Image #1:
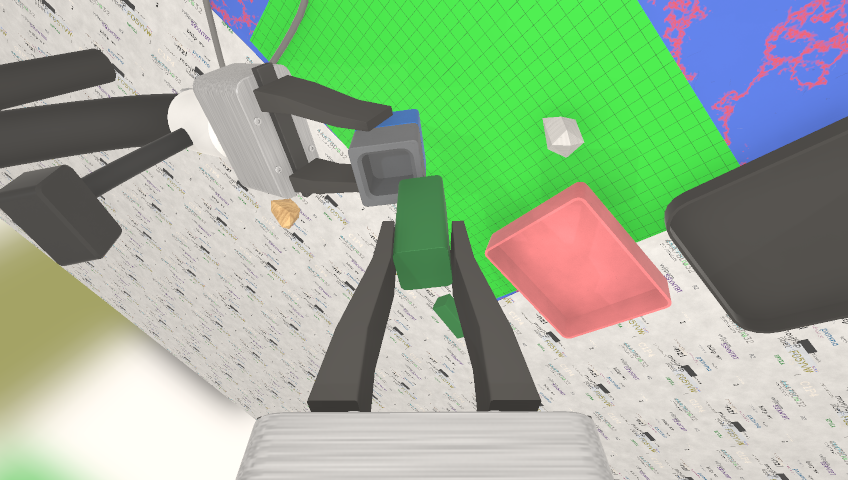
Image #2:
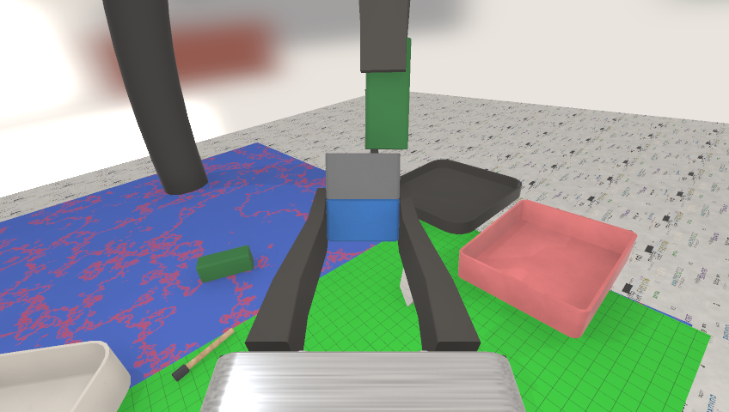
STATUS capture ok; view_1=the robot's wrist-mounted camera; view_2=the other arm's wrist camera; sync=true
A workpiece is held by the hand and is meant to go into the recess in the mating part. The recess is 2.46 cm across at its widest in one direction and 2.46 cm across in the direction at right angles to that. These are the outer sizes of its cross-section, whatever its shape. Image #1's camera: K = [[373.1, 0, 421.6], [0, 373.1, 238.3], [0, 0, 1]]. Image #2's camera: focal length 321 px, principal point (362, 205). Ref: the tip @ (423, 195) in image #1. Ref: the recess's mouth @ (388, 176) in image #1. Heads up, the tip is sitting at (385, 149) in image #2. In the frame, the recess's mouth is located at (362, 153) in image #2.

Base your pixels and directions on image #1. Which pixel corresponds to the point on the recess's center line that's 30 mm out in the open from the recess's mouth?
(384, 209)
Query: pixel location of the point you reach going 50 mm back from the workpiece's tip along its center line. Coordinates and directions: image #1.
(423, 261)
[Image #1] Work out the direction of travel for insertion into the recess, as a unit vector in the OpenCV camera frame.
[0.00, -0.64, 0.77]
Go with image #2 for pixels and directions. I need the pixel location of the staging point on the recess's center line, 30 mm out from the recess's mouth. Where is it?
(362, 92)
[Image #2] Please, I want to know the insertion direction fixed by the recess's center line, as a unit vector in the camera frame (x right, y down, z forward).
[0.00, 0.99, 0.16]
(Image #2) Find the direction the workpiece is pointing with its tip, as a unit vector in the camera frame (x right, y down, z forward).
[-0.01, 0.99, 0.16]
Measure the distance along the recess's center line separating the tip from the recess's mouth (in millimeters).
2.3 mm
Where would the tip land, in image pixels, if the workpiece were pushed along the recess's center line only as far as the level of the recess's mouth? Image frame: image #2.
(385, 153)
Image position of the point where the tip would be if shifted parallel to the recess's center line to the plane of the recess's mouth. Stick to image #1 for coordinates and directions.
(423, 193)
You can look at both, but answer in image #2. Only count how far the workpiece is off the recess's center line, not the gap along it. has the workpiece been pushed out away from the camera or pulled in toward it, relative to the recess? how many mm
pushed out away from the camera, 16.5 mm
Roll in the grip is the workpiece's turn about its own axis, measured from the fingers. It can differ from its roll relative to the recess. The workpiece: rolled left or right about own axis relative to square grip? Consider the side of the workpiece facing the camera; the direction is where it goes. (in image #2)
Right
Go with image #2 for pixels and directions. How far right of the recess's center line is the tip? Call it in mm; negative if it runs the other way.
12.1
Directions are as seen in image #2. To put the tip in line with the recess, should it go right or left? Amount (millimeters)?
Left, 12.1 mm
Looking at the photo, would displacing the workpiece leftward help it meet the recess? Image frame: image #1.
Yes
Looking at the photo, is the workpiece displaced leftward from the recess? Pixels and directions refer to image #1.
No
